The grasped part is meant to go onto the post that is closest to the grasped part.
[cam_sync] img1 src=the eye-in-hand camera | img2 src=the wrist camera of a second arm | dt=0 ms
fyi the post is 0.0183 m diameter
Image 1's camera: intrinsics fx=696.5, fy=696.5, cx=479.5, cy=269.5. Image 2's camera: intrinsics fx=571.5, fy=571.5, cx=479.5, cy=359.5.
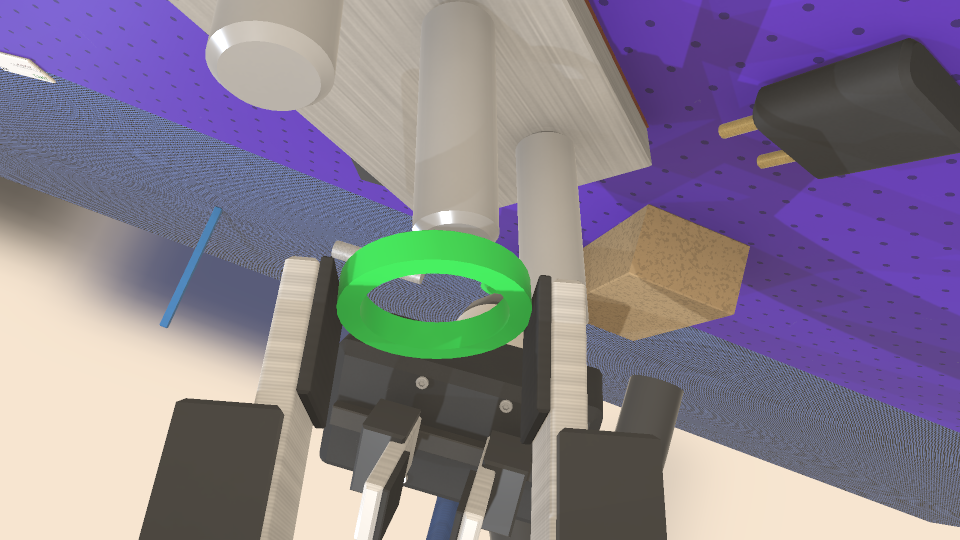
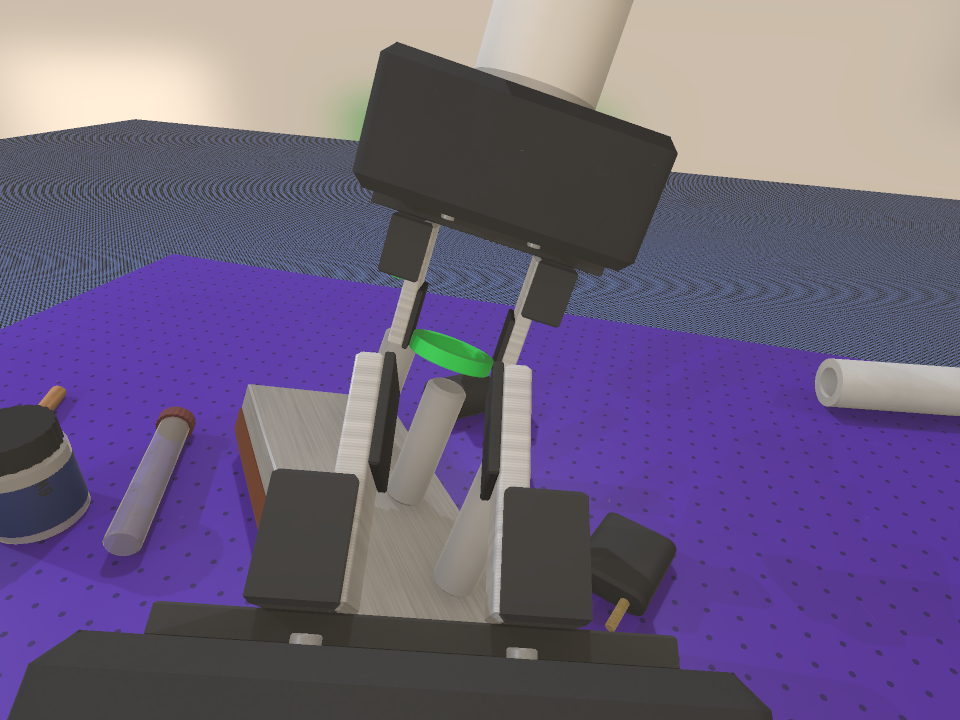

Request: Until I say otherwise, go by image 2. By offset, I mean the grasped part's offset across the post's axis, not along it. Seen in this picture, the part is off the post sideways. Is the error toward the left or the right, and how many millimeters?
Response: Toward the left, 3.9 mm
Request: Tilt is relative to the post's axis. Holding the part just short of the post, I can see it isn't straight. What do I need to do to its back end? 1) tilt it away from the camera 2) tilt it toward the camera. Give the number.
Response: 2
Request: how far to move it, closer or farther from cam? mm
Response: closer, 1.1 mm
